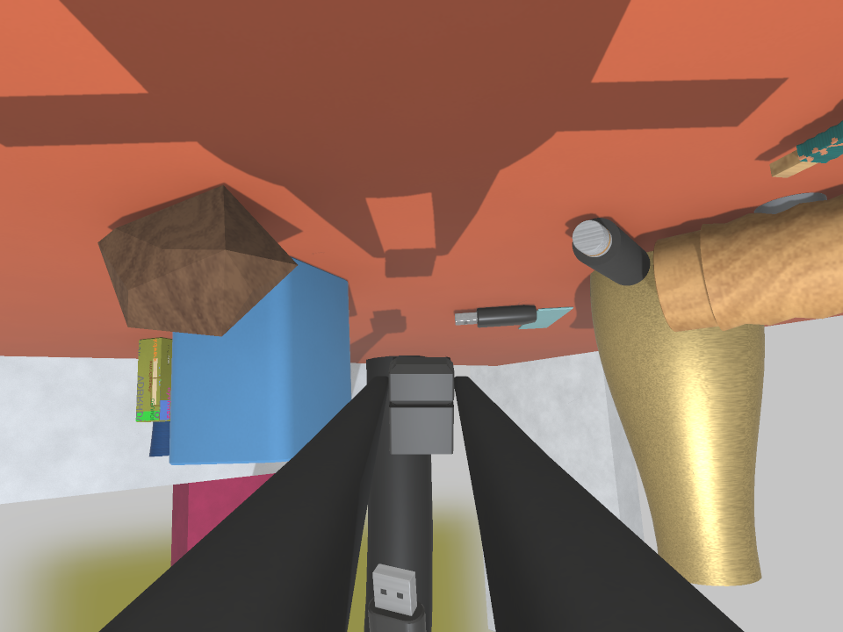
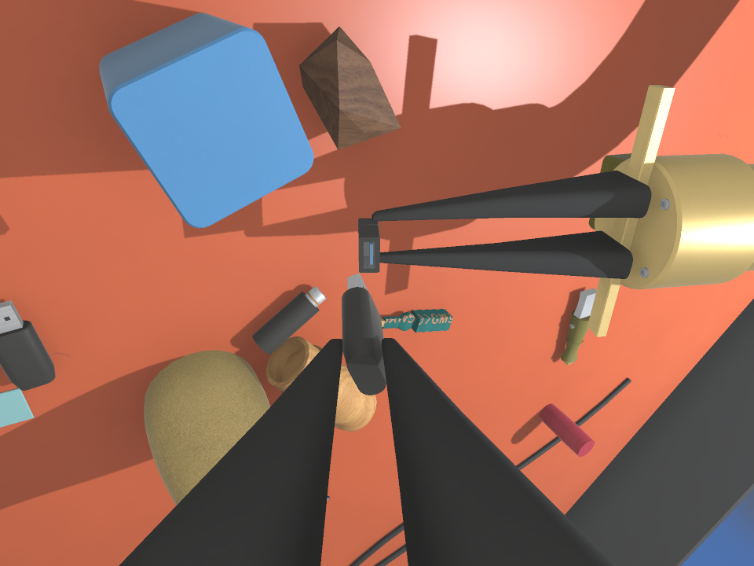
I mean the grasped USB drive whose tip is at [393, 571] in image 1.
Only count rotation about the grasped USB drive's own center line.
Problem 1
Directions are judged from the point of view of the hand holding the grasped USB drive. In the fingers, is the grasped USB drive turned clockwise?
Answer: No
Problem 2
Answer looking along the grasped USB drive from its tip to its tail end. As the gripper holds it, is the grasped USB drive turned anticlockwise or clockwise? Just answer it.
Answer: Clockwise
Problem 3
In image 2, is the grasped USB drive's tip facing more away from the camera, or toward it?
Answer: Away
